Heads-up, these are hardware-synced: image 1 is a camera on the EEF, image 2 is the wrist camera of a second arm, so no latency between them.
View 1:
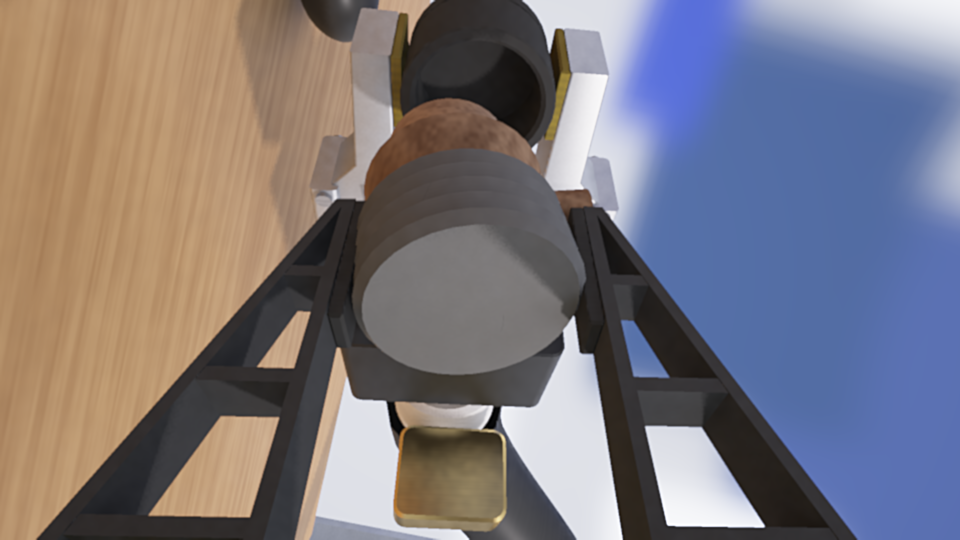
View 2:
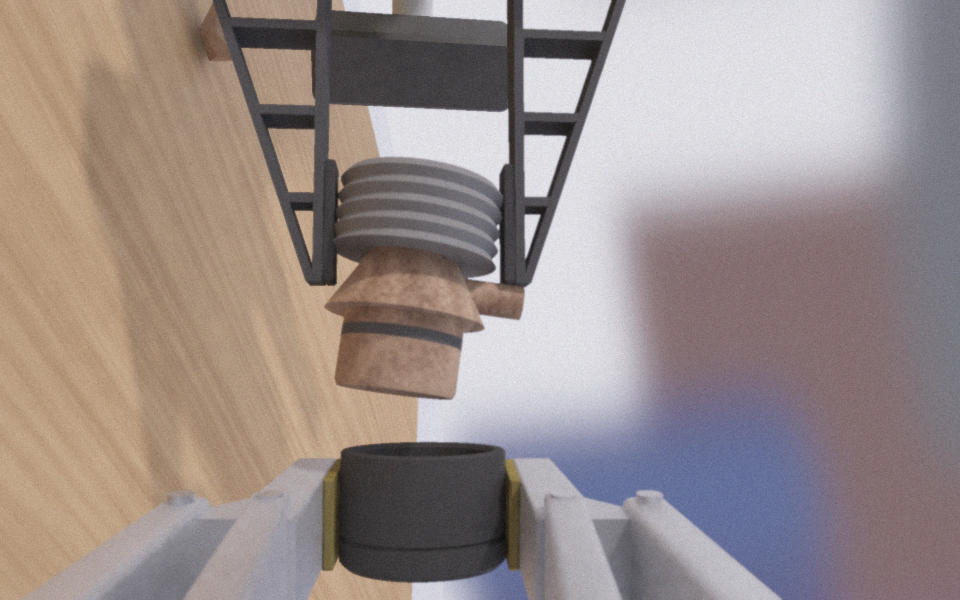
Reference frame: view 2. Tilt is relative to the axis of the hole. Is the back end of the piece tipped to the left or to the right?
right

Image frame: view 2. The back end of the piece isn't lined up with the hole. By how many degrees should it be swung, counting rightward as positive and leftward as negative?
-8°

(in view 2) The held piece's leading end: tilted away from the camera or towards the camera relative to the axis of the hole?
Towards

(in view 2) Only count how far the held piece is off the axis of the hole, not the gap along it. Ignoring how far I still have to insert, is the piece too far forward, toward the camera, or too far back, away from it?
It's too far forward.

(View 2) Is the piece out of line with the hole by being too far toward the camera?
Yes
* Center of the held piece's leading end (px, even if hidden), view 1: [447, 152]
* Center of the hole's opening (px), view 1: [477, 105]
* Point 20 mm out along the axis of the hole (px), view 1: [476, 157]
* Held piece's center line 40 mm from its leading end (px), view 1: [468, 279]
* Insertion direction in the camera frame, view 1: [0.01, -0.74, 0.67]
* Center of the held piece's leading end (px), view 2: [394, 392]
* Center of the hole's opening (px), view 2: [423, 448]
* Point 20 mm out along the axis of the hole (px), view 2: [423, 357]
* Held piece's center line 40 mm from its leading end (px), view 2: [419, 214]
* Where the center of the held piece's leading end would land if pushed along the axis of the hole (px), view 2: [394, 451]
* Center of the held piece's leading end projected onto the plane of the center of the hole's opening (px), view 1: [450, 121]
